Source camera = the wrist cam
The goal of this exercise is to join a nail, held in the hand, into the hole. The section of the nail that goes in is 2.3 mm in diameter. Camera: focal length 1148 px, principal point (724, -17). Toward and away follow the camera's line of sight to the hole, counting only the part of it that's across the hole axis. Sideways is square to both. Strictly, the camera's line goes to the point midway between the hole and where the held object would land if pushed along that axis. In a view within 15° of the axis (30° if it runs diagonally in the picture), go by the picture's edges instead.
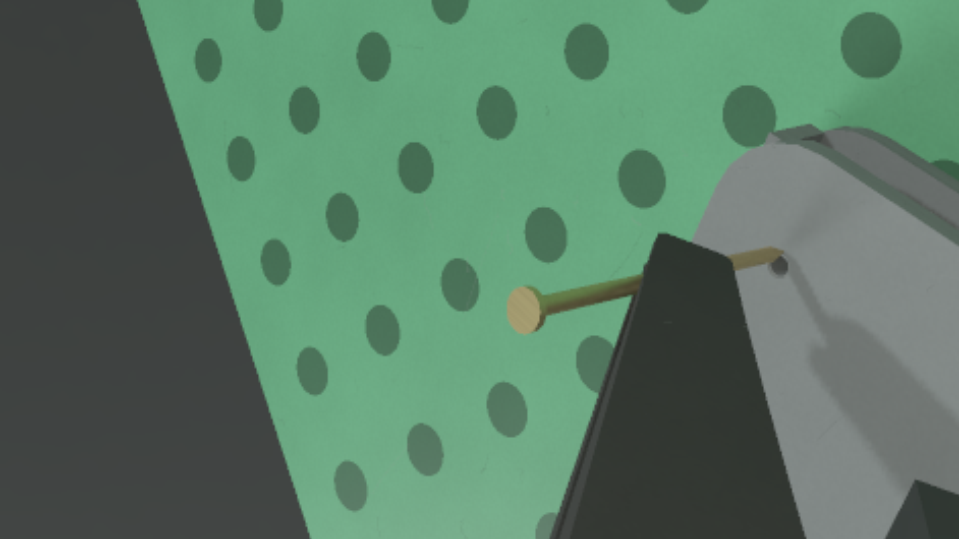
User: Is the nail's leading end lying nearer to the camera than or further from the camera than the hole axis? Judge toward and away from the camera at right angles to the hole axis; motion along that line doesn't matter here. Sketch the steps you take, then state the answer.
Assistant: Tip at (783, 251), hole at (778, 266)
Gap along the axis ≈ 0.2 mm
Pushed straight in, it lands at (783, 251)
Its miss has a component of 10.4 px nearer to the camera
Scale that way ≈ 5.8 px/mm
Offset = 10.4 / 5.8 = 1.8 mm
Answer: Nearer

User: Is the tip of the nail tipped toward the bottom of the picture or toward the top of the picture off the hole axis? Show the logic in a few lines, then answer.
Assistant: Tip at (783, 251)
50 mm back along its center line: (547, 304)
If it were straight, that would be at (560, 341)
The difference has a component of 38.5 px toward the top of the picture
At about 9.31 px/mm, that's 38.5 / 9.31 = 4.1 mm
Its tail end leans asin(4.1 / 50) = 5° that way, so its tip points toward the bottom of the picture
Answer: Down

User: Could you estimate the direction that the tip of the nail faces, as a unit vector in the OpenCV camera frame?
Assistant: [0.56, 0.07, 0.82]

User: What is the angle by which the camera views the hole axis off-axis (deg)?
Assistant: 32
